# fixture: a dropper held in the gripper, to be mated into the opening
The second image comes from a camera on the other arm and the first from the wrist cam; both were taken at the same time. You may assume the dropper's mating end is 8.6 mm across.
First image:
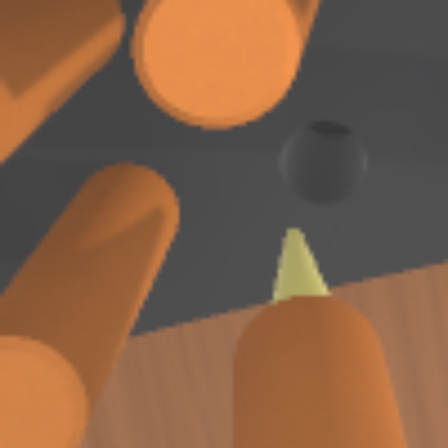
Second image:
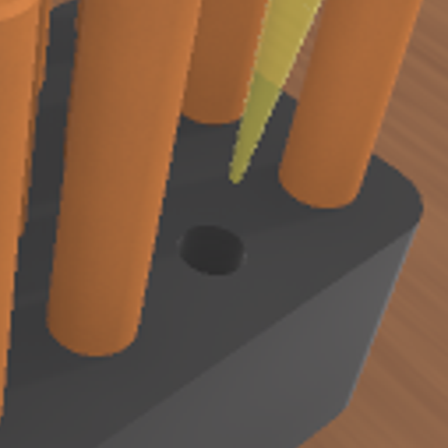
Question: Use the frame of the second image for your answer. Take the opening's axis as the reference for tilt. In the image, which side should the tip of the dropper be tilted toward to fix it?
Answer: Right

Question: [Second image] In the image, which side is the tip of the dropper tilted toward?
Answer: Left

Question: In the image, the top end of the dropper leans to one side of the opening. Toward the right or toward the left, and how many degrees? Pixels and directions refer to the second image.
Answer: Toward the right, 4°

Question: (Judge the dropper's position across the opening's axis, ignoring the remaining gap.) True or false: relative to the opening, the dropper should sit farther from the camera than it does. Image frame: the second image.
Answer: True

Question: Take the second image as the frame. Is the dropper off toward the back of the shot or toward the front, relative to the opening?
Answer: Toward the front

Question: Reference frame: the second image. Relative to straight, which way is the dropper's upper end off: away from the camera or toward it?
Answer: Its upper end is off away from the camera.

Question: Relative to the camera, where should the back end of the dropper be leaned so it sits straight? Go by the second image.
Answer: Toward the camera
